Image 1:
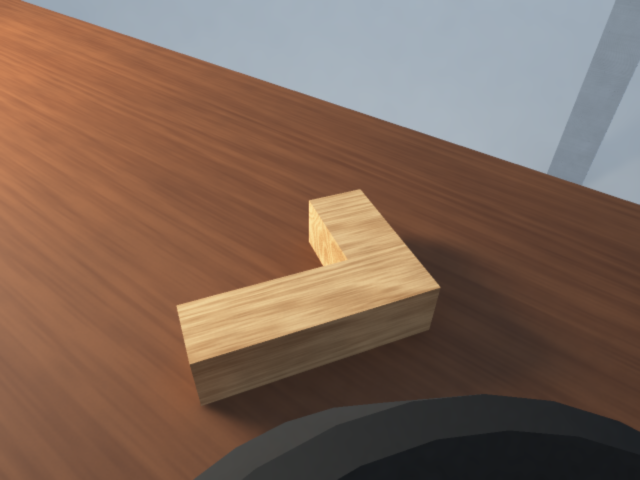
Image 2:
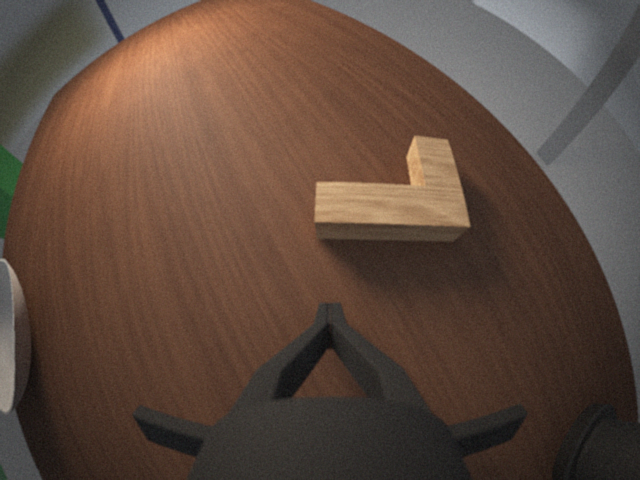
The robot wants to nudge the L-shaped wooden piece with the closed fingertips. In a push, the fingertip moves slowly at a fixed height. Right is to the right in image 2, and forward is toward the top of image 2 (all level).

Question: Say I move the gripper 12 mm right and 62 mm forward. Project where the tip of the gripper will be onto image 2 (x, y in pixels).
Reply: [347, 217]

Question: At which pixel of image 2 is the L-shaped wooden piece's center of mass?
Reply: [406, 198]

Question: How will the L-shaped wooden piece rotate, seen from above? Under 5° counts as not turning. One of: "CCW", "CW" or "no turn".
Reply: CW

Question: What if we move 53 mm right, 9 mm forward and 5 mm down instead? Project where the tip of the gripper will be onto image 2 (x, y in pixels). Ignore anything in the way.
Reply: [414, 298]

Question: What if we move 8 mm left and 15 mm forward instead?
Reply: [316, 290]
